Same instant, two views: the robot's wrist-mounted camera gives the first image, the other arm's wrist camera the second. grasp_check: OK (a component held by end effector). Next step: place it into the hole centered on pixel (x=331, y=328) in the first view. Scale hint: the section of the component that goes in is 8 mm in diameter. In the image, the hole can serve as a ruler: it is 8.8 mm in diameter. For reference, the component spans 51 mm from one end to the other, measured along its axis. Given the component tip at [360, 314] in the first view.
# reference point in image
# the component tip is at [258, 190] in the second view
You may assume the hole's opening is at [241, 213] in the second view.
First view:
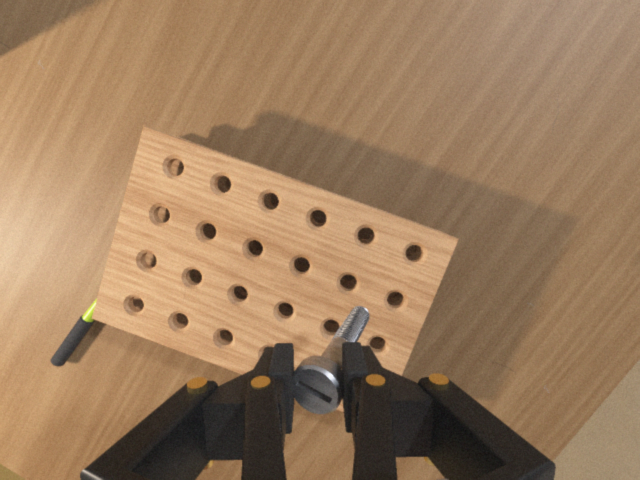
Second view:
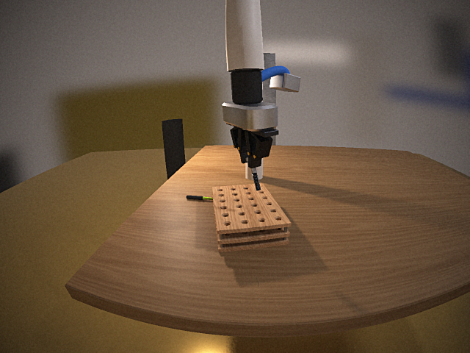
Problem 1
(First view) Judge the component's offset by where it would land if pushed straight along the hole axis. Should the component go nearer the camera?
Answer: No

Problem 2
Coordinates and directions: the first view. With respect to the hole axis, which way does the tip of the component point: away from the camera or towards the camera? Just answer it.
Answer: towards

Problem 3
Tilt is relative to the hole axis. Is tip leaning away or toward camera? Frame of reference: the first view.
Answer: toward

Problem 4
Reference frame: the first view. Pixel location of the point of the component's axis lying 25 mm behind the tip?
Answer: [342, 345]

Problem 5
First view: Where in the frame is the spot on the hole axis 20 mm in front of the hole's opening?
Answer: [329, 344]

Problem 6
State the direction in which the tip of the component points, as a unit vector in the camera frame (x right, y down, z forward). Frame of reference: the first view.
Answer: [0.35, -0.22, 0.91]

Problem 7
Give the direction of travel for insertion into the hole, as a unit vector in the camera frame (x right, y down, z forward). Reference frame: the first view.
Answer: [0.07, -0.13, 0.99]

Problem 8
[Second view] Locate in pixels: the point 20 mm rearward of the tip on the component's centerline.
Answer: [255, 177]

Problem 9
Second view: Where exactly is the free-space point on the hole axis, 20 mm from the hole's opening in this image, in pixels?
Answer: [241, 201]

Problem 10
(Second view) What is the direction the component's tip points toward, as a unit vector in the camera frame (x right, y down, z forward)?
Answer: [0.24, 0.96, 0.11]

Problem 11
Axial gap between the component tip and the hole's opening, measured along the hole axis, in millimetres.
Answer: 39 mm

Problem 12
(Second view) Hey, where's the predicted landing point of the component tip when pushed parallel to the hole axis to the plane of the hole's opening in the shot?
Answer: [258, 213]

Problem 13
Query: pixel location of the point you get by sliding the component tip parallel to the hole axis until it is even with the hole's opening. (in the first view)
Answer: [357, 289]

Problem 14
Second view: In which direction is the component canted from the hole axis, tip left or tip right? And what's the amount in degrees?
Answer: 13.4 degrees right

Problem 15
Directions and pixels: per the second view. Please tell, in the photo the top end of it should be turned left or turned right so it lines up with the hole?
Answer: right

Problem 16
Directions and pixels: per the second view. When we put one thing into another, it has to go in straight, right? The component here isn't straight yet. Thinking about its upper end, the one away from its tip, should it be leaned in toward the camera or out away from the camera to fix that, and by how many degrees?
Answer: In toward the camera, 11.2 degrees.

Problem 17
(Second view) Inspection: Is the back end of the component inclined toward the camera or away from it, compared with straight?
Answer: The back end is inclined 11.2° away from the camera.
